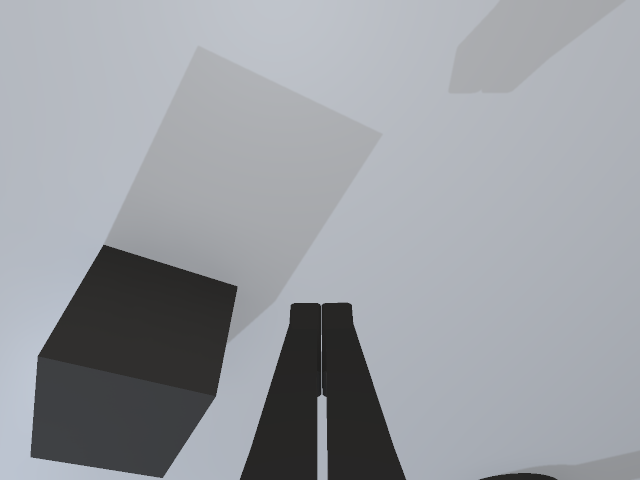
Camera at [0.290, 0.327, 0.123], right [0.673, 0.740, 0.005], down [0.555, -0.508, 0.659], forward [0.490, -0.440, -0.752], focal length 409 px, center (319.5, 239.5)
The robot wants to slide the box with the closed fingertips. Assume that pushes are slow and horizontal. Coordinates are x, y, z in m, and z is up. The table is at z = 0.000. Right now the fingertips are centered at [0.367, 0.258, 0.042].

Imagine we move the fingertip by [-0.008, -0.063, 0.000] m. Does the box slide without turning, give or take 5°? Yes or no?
Yes

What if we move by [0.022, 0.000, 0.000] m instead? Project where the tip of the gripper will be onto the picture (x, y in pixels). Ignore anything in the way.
[364, 345]

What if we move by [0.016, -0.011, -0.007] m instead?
[329, 334]
